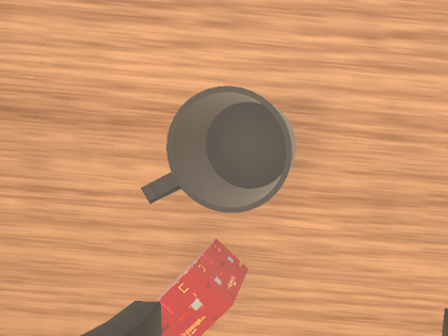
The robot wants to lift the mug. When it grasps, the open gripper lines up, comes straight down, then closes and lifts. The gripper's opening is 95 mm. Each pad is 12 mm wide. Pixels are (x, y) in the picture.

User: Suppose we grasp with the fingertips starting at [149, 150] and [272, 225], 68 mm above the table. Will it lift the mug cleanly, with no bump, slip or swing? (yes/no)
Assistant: yes
